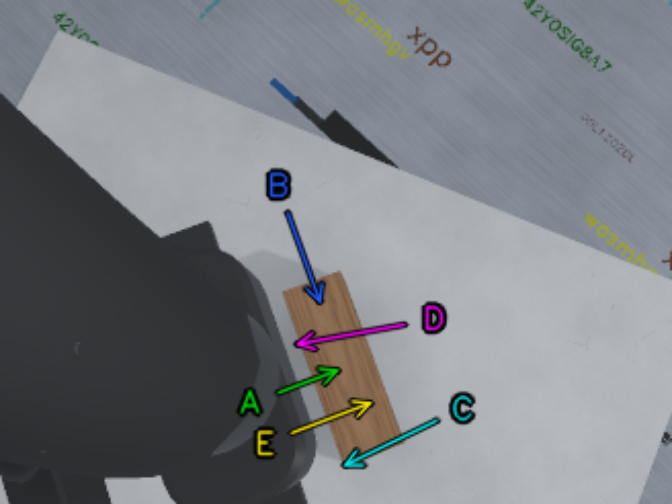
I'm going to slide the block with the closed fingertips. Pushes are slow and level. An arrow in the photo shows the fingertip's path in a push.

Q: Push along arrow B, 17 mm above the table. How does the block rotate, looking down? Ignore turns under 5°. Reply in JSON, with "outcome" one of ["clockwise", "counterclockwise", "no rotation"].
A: {"outcome": "no rotation"}
